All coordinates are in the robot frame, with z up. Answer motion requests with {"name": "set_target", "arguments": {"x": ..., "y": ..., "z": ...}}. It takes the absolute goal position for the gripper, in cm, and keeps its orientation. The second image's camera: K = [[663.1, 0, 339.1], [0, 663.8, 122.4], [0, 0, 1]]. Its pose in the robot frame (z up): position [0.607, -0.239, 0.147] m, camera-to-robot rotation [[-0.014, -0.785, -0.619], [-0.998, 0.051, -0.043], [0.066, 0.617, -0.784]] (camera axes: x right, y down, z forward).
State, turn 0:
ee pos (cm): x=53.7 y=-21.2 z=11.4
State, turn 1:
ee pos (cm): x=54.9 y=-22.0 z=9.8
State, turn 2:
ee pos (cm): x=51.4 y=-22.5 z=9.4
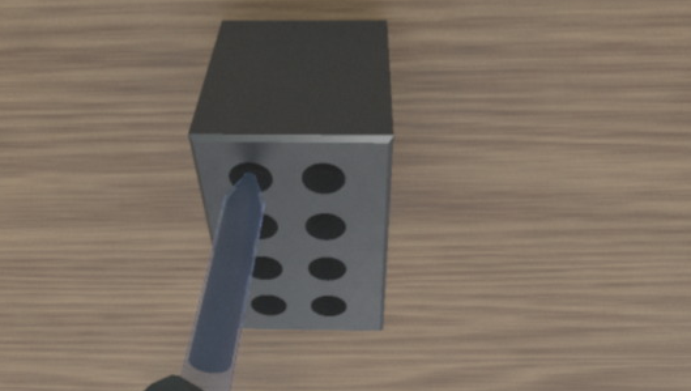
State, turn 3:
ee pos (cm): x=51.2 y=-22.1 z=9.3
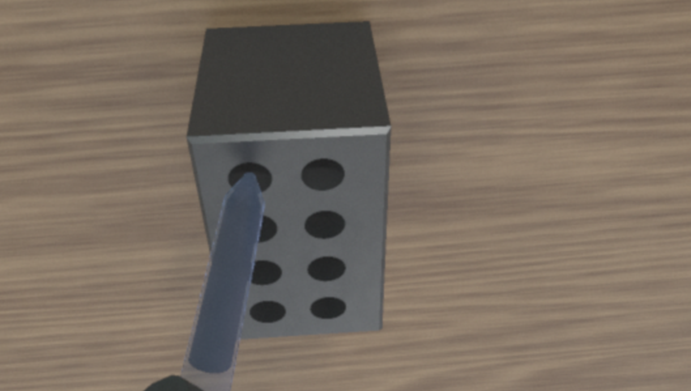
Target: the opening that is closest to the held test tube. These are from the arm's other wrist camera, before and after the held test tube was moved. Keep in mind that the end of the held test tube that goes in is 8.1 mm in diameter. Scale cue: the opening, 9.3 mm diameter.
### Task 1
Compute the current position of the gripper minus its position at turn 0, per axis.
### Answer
x=-2.5 y=-0.9 z=-2.1
